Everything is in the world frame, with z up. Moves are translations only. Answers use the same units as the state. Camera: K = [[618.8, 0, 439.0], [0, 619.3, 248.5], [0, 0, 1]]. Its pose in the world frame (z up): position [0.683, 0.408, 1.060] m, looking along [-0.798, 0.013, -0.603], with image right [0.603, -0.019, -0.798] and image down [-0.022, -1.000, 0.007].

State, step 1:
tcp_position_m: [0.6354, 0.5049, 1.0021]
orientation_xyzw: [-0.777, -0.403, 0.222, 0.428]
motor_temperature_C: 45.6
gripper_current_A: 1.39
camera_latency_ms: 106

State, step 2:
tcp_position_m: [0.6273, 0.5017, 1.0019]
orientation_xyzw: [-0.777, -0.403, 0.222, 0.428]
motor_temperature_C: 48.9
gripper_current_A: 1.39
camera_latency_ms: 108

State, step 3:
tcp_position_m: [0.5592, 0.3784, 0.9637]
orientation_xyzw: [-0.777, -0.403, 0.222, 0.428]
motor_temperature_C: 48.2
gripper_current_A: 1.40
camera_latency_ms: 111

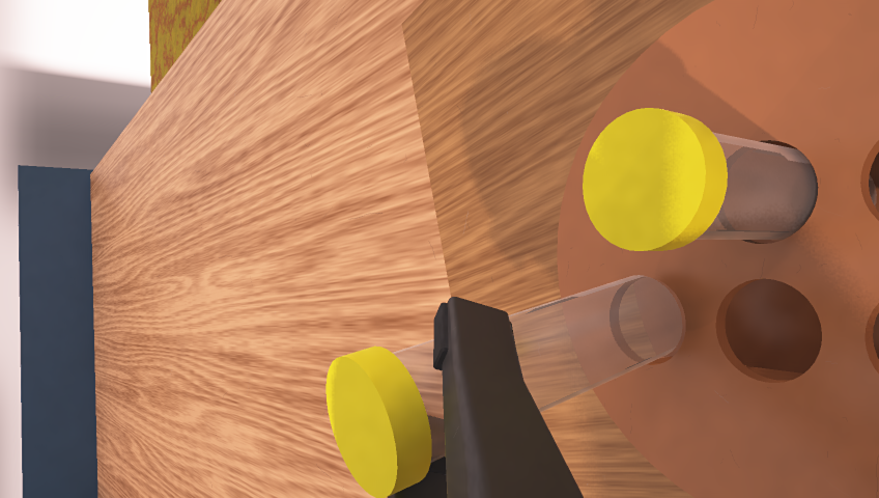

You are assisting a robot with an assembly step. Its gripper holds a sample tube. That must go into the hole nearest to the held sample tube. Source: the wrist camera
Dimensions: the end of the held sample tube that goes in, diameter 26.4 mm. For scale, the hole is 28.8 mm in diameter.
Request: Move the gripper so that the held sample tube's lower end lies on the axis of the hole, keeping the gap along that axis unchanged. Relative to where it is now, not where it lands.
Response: [-0.0052, -0.0025, 0.0000]

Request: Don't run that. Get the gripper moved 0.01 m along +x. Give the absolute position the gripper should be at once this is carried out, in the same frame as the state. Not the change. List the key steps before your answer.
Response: Now at [0.5592, 0.3784, 0.9637]
Move by [0.0100, 0.0000, 0.0000]
x: 0.5592 + 0.0100 = 0.5692
y: 0.3784 + 0.0000 = 0.3784
z: 0.9637 + 0.0000 = 0.9637
Answer: [0.5692, 0.3784, 0.9637]

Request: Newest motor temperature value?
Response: 48.2 C

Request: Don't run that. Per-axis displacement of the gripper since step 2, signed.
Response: [-0.0681, -0.1233, -0.0382]
